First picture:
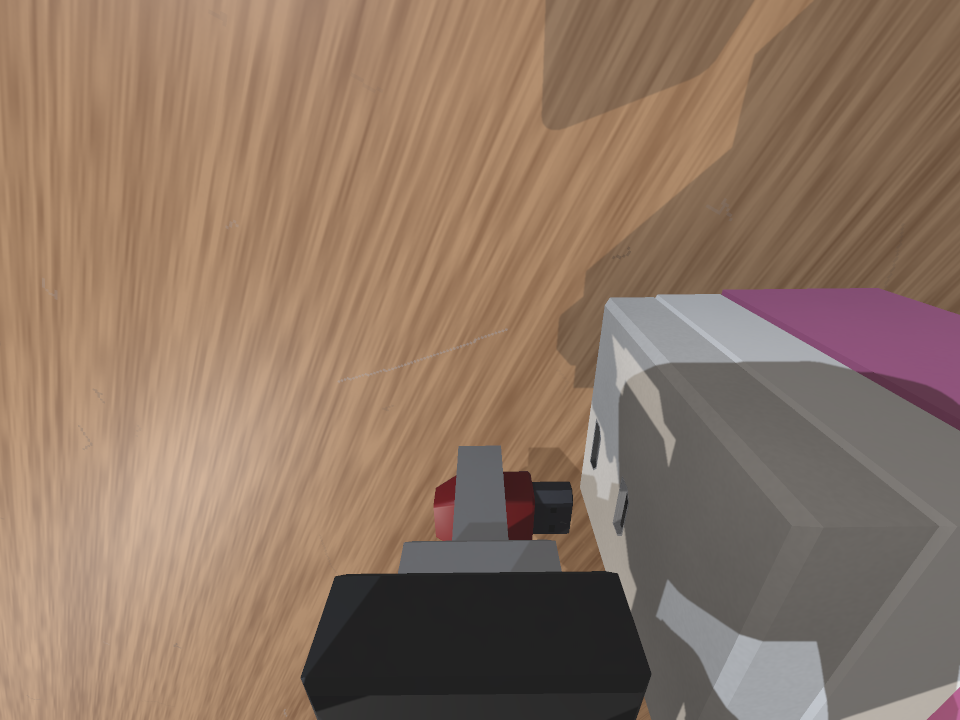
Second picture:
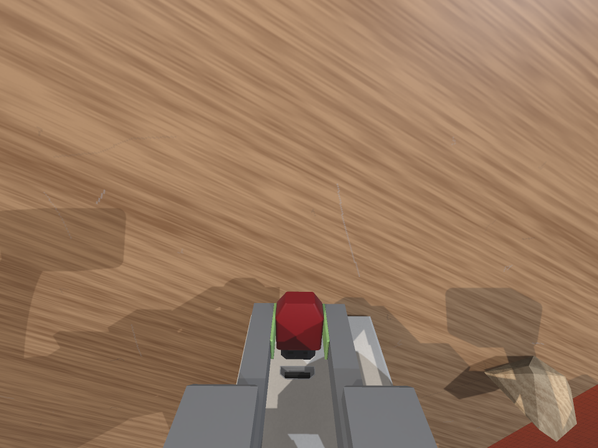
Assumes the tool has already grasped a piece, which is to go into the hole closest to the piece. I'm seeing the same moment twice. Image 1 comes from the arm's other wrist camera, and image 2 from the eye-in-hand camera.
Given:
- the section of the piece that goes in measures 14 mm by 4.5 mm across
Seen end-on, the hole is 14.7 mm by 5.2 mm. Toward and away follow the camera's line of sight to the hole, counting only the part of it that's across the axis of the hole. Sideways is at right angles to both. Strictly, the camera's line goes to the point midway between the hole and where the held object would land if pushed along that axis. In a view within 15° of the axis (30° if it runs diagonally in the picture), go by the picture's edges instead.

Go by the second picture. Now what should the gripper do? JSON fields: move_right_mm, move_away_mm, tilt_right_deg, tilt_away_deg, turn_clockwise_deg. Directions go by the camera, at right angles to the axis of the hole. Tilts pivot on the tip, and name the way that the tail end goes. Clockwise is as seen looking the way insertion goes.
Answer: {"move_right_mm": -0.1, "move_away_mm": 0.2, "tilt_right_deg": 0, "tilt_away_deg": 0, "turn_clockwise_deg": 0}
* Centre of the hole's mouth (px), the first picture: [621, 509]
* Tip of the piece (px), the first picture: [569, 511]
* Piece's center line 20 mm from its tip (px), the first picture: [483, 511]
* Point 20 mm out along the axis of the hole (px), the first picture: [535, 510]
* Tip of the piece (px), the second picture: [298, 354]
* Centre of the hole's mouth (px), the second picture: [297, 372]
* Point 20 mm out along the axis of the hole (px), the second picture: [298, 341]
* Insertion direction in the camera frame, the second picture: [-0.02, 0.89, 0.45]
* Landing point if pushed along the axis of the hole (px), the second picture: [297, 373]
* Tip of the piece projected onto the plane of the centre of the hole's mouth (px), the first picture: [621, 510]
